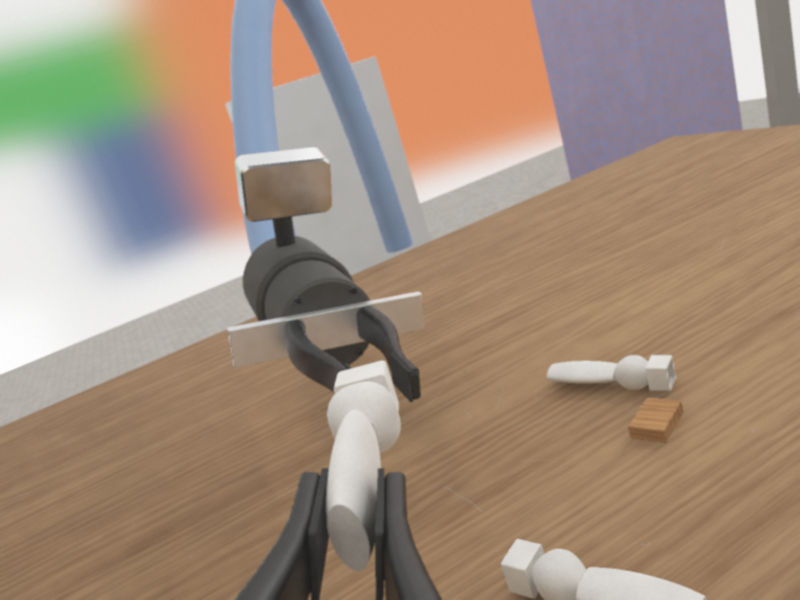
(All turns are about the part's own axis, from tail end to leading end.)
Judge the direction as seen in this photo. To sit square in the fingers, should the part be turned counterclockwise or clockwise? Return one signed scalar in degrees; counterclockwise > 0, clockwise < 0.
-16
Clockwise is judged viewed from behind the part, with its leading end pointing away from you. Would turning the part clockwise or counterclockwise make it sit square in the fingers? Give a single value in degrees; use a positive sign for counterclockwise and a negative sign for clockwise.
-16
